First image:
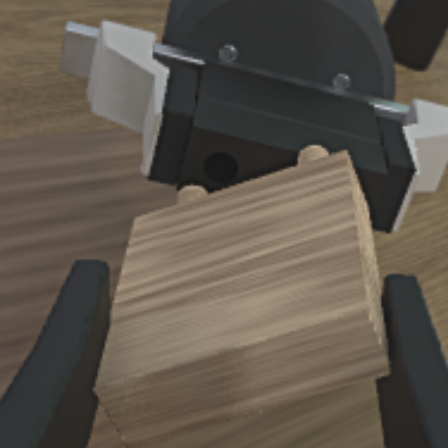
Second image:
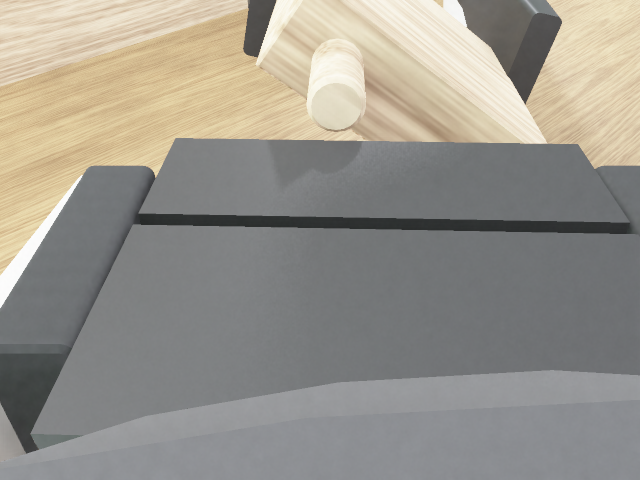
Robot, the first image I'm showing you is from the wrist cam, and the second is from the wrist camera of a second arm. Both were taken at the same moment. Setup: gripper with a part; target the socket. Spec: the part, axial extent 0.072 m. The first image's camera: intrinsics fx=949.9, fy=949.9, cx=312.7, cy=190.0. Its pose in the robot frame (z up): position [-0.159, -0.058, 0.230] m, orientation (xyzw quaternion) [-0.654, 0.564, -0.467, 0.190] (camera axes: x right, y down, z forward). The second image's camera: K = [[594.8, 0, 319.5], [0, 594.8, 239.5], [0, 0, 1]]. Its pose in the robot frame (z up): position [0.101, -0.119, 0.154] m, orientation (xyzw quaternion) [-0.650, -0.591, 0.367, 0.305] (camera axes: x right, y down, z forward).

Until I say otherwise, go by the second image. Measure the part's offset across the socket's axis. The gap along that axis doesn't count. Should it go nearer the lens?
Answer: No

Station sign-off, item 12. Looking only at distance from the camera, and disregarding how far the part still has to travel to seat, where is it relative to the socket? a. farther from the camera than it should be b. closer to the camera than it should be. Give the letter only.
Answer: b

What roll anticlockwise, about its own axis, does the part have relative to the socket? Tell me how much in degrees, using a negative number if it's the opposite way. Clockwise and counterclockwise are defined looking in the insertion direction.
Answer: 36

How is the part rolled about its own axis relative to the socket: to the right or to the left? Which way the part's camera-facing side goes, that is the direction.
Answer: Right

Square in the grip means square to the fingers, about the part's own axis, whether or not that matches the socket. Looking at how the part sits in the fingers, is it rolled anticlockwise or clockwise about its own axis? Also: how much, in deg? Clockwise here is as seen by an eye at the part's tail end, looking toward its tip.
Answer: 24° anticlockwise

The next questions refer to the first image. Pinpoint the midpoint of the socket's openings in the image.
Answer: (281, 182)

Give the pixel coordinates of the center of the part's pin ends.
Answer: (253, 178)

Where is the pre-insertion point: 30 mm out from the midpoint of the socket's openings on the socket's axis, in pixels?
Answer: (281, 249)

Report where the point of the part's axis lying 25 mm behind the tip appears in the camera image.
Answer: (250, 234)

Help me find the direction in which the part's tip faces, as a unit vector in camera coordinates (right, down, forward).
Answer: [-0.03, -0.49, 0.87]

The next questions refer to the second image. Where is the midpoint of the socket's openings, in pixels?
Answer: (371, 203)

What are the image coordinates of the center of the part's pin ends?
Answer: (426, 169)

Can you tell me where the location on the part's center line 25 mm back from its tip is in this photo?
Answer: (410, 94)

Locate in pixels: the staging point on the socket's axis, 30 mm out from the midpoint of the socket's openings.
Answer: (364, 106)

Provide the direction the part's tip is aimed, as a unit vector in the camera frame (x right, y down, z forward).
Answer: [-0.03, 0.60, -0.80]

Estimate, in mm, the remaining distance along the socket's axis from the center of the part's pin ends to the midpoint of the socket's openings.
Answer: 5.3 mm

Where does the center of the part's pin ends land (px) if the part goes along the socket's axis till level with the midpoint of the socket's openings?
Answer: (431, 190)

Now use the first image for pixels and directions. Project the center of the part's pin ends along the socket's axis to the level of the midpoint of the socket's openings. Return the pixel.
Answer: (253, 167)
